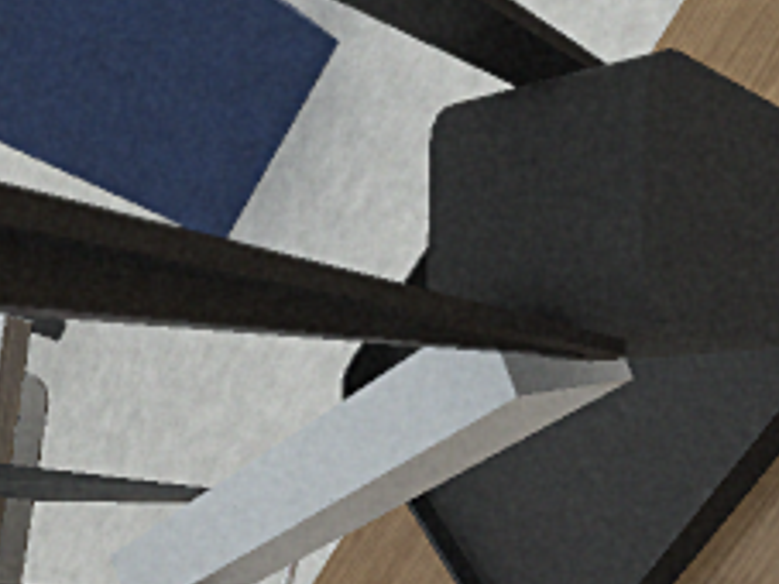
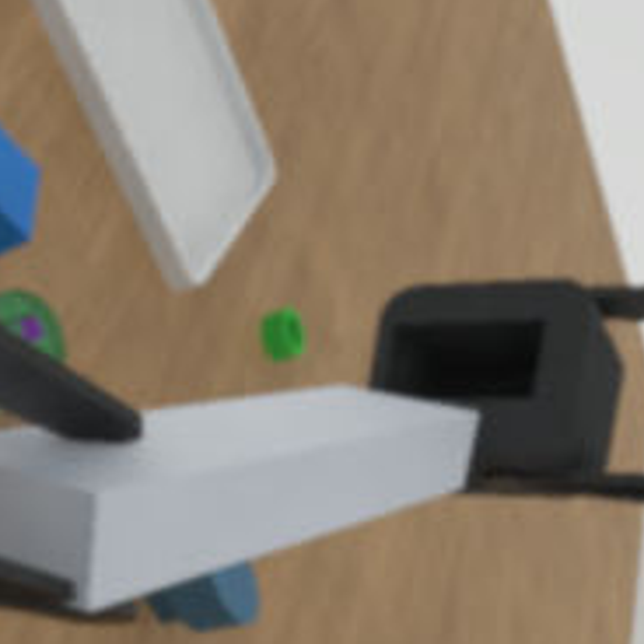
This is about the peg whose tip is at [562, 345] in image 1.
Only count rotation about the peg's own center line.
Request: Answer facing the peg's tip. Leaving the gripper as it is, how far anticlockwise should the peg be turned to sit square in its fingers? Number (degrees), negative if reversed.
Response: -19
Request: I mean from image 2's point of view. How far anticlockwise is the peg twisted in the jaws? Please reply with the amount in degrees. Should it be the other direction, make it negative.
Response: -19
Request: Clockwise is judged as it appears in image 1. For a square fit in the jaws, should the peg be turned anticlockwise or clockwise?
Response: Clockwise
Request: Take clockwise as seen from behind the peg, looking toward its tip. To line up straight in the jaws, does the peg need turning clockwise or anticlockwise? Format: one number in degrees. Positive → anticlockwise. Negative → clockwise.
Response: 19
